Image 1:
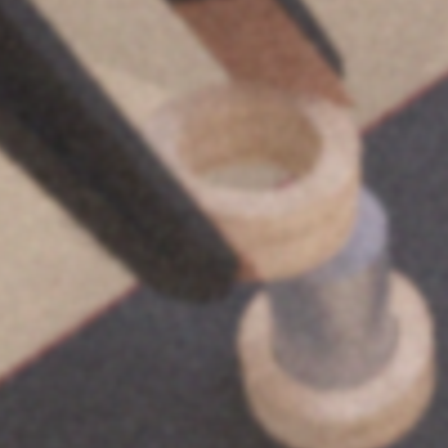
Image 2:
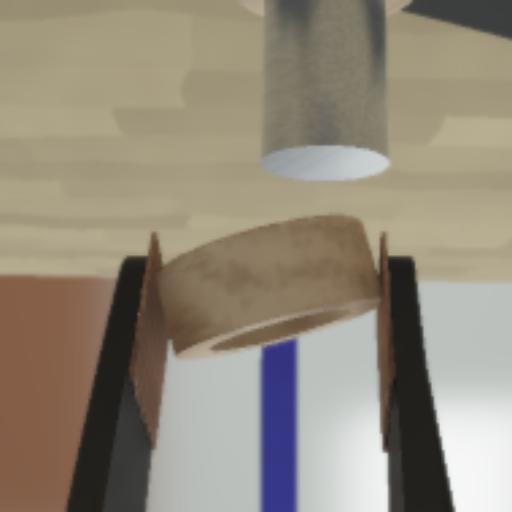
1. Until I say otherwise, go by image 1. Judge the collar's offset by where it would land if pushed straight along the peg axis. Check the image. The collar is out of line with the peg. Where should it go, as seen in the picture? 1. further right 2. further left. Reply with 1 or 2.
1

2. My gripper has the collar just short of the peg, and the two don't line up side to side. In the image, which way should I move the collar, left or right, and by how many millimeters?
Right, 9 mm

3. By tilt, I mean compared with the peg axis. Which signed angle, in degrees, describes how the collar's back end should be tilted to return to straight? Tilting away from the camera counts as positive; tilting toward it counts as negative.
-14°

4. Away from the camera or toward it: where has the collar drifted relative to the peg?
Toward it

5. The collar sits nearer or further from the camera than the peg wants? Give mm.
Nearer, 4 mm.

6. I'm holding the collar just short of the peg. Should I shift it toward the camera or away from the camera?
I should shift it away from the camera.

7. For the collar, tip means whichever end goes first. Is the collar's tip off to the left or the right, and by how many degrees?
The left, 8°
